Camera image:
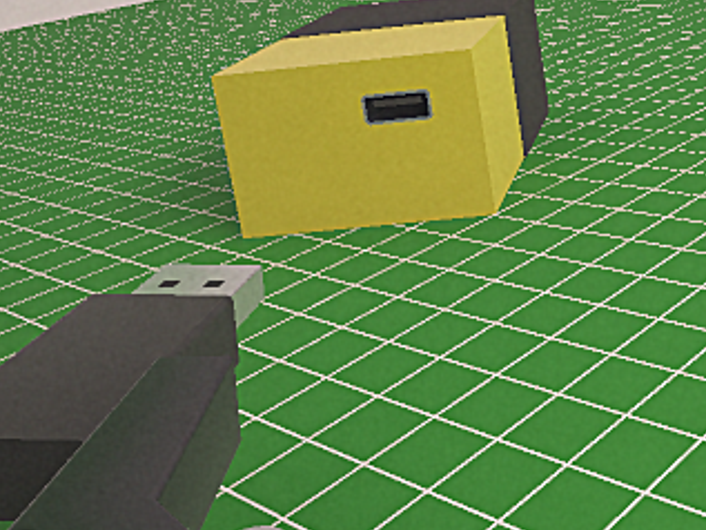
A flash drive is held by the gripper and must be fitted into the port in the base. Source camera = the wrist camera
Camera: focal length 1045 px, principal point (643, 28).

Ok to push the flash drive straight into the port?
No. Turn the flash drive 6° anticlockwise, as seen from its rear end. Then guide it straight in.
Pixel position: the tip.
(215, 281)
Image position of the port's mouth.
(397, 107)
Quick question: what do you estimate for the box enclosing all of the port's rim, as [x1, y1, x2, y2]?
[363, 91, 430, 122]
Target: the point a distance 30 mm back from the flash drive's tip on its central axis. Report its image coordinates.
(70, 419)
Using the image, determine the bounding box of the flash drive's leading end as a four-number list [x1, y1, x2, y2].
[165, 263, 265, 298]
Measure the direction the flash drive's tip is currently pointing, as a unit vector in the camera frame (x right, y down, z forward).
[0.05, -0.19, 0.98]
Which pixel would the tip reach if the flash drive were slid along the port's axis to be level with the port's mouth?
(396, 107)
